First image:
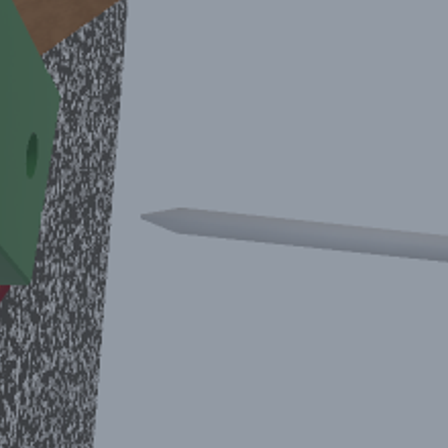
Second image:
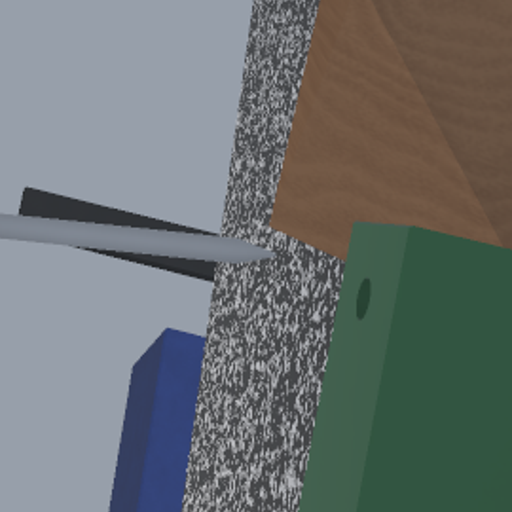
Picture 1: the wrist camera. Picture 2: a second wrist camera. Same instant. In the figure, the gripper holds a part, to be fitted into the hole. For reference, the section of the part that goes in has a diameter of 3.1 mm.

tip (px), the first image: [140, 216]
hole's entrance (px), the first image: [32, 155]
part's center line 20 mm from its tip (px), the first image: [307, 234]
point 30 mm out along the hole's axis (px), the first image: [292, 167]
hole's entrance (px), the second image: [363, 298]
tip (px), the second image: [275, 254]
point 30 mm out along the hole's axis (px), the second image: [125, 239]
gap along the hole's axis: 13 mm
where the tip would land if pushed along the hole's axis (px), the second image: [381, 281]
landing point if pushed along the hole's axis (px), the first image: [28, 211]
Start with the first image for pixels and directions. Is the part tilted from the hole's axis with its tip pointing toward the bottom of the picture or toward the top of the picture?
up
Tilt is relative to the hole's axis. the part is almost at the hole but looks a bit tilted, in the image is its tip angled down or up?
its tip is angled up.
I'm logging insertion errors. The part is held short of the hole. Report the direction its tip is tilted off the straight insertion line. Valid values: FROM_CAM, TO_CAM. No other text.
FROM_CAM
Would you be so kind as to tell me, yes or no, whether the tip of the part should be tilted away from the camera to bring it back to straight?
No
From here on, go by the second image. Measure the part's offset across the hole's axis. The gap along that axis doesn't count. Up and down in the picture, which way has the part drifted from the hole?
Up
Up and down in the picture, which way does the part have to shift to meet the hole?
Down
